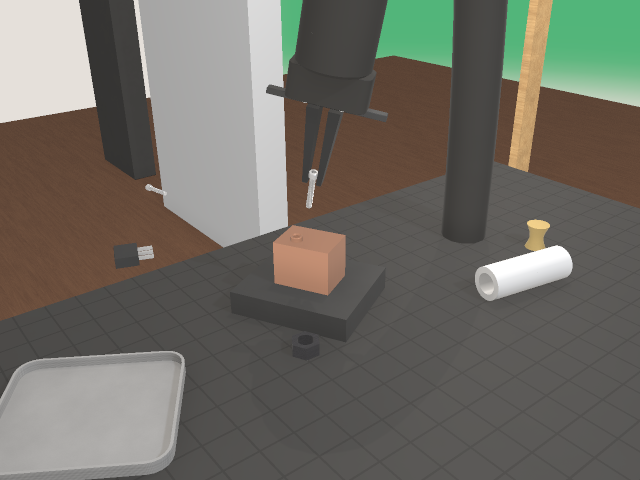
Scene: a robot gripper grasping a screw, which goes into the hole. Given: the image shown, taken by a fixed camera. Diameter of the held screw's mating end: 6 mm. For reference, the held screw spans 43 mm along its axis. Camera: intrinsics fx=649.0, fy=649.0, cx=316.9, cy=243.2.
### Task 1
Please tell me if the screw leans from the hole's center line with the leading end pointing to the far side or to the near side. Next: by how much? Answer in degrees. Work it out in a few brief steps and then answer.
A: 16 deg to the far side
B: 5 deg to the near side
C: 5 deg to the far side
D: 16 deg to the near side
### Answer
If it were straight, the screw would be seen about 67° from end-on
It's seen about 51° from end-on
Its tail end leans 67 - 51 = 16° to the near side, so its leading end points to the far side
Answer: A

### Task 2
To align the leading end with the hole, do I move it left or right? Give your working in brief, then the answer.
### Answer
Leading end at [308, 206], hole at [296, 235]
Gap along the axis ≈ 33.5 mm
Pushed straight in, it lands at [309, 236]
Its miss has a component of 12.7 px right
Scale that way ≈ 0.97 px/mm
Offset = 12.7 / 0.97 = 13.1 mm
Answer: left

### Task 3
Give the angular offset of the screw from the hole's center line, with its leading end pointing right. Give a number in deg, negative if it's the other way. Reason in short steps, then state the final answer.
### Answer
Leading end at [308, 206]
30 mm back along its center line: [312, 182]
If it were straight, that would be at [308, 178]
The difference has a component of 3.8 px right
At about 1.02 px/mm, that's 3.8 / 1.02 = 3.7 mm
Its tail end leans asin(3.7 / 30) = 7° that way, so its leading end points left
Answer: -7
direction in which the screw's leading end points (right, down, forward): [-0.12, 0.73, 0.67]
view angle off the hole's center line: 64 deg
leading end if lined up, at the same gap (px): [295, 205]
